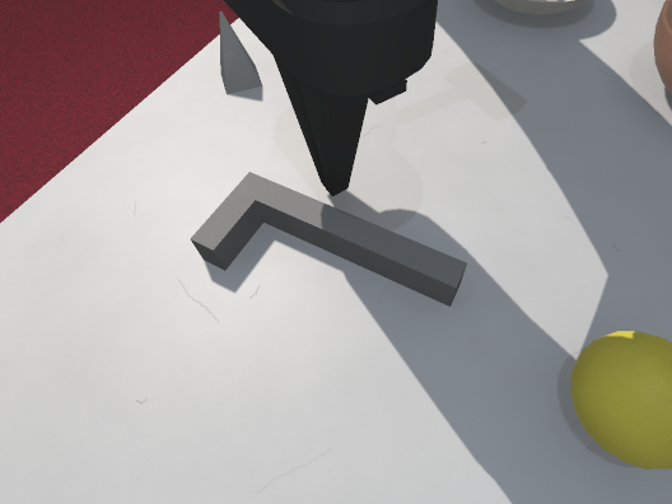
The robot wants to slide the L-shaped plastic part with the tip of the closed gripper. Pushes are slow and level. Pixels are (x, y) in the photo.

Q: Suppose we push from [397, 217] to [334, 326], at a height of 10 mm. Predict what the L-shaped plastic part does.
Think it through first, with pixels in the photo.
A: In the photo, it goes mostly down.
The center of mass is at [319, 234].
The push's line passes right of the center of mass.
Pushing down, right of the center of mass, turns it clockwise.
Answer: It slides, and turns clockwise by about 45° (seen from above).
